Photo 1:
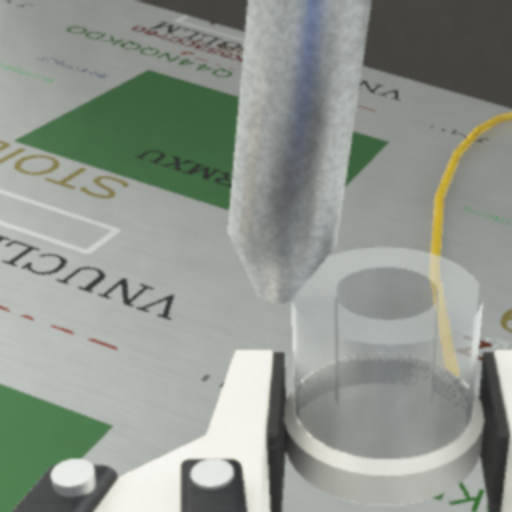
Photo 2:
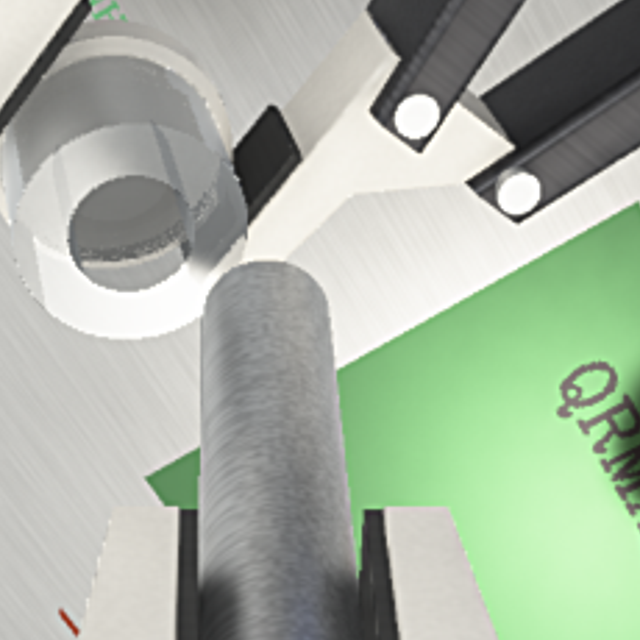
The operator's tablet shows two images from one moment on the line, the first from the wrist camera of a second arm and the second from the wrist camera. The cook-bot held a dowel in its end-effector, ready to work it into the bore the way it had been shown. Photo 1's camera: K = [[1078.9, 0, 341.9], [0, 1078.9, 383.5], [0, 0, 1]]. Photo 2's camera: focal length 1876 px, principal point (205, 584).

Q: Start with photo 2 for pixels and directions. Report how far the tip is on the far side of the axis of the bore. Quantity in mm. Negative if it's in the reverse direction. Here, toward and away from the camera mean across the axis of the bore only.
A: +8.5
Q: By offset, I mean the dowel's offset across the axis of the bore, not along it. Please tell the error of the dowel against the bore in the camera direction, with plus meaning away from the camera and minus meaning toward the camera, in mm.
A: +8.5 mm
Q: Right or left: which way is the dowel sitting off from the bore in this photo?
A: right
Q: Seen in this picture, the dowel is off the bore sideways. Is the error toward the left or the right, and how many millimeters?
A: Toward the right, 10.9 mm
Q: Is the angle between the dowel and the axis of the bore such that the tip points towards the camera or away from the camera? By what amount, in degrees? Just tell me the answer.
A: Away, 4 degrees
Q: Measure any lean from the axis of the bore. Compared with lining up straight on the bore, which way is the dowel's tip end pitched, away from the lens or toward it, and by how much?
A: Away from the lens, 4°
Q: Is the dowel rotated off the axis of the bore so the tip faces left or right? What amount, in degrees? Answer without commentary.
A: Right, 8 degrees
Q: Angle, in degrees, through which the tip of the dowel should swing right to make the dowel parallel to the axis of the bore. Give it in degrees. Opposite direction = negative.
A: -8
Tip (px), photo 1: (275, 294)
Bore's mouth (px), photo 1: (386, 292)
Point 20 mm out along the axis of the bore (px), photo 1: (391, 136)
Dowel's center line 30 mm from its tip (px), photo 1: (305, 34)
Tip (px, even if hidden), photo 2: (263, 281)
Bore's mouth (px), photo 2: (131, 235)
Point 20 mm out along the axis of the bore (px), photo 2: (159, 337)
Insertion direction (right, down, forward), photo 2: [-0.16, -0.60, 0.78]
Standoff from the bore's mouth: 2.1 mm
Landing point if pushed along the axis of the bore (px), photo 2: (259, 271)
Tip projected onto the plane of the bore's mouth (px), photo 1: (276, 309)
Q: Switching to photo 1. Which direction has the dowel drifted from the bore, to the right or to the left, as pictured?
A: It has drifted to the left.
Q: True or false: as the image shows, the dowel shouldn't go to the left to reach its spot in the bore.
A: True
